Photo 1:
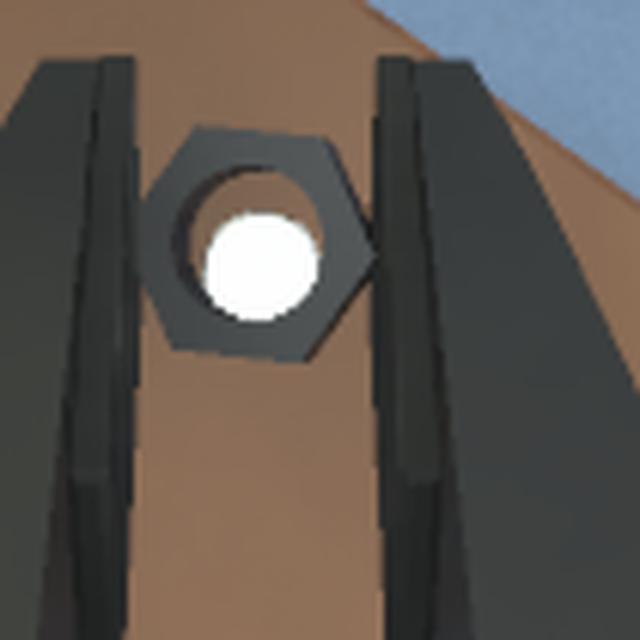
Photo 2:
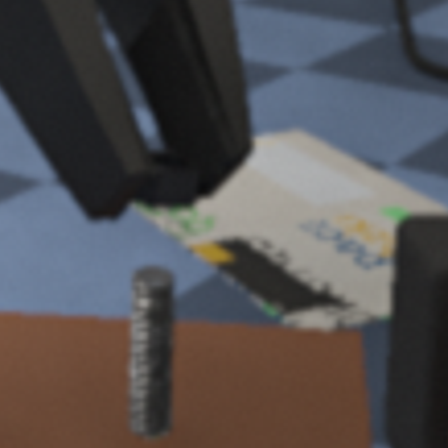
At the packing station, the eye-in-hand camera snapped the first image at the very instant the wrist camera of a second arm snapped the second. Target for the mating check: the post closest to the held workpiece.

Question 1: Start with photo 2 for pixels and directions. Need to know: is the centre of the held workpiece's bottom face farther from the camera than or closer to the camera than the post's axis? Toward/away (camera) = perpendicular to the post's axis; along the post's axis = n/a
closer
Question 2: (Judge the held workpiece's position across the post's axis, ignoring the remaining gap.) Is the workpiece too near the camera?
Yes
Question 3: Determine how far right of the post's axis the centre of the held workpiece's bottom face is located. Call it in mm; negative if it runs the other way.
1
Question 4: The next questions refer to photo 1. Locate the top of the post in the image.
[262, 271]
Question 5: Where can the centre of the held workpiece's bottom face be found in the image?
[262, 245]
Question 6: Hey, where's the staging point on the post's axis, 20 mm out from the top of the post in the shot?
[263, 266]
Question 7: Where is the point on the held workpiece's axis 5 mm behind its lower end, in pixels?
[247, 243]
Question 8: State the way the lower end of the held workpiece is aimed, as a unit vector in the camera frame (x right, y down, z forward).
[0.14, 0.13, 0.98]
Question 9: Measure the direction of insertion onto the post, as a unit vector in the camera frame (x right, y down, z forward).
[0.00, 0.13, 0.99]
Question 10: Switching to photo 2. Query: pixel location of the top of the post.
[153, 274]
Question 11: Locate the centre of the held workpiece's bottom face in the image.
[158, 198]
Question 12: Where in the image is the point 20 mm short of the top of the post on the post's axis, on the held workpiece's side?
[155, 128]
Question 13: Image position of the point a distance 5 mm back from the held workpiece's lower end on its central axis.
[163, 160]
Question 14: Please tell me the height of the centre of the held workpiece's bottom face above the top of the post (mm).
11 mm
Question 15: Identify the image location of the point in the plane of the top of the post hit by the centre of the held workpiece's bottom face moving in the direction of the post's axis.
[157, 277]
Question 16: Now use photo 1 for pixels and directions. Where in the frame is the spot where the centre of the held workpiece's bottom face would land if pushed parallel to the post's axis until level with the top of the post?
[262, 250]
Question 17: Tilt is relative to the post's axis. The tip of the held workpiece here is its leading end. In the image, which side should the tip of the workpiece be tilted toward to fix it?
Left
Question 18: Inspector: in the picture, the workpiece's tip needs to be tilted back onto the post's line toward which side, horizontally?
Left
